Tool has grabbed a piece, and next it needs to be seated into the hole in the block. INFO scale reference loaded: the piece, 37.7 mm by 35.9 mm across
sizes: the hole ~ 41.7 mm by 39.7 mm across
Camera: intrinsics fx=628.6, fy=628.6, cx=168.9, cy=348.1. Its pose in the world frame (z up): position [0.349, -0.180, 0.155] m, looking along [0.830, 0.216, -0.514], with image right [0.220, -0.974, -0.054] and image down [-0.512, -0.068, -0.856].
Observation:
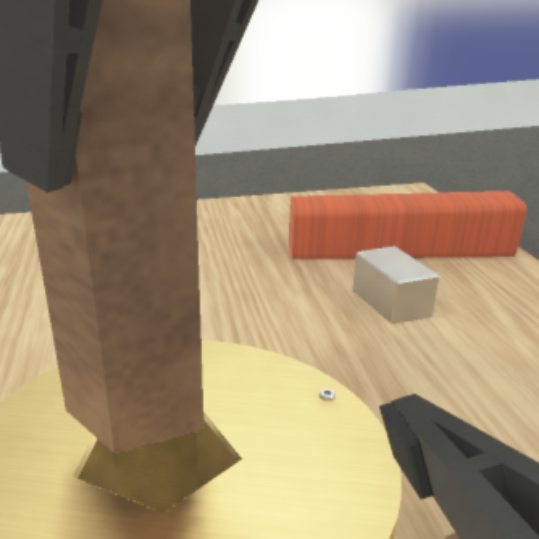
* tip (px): [140, 409]
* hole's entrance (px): [156, 449]
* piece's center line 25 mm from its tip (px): [132, 327]
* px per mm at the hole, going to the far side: 2.4
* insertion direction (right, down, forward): [0.05, 0.86, 0.51]
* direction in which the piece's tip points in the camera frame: [0.05, 0.86, 0.51]
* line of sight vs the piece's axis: 53.8°
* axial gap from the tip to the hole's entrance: 9.8 mm
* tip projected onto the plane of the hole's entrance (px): [143, 438]
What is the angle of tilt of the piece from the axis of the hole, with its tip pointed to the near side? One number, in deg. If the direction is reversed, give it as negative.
0.0
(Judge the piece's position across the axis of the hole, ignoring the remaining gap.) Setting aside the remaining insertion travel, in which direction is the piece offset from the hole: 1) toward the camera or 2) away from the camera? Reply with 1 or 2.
2
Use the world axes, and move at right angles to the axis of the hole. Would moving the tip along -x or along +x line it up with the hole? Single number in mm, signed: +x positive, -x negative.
-4.3
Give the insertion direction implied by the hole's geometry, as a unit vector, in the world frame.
[0.00, 0.00, -1.00]
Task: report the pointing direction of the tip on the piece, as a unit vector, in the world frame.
[0.00, 0.00, -1.00]
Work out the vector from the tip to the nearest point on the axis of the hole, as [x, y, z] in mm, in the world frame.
[-4.3, -4.7, 0.0]
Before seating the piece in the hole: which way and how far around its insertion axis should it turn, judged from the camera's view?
counterclockwise 21.3°
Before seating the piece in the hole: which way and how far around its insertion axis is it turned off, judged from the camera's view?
clockwise 21.3°
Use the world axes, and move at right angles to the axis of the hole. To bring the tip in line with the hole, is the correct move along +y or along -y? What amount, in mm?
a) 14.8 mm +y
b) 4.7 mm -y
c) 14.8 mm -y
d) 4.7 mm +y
b
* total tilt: 0.0°
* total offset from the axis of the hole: 6.3 mm
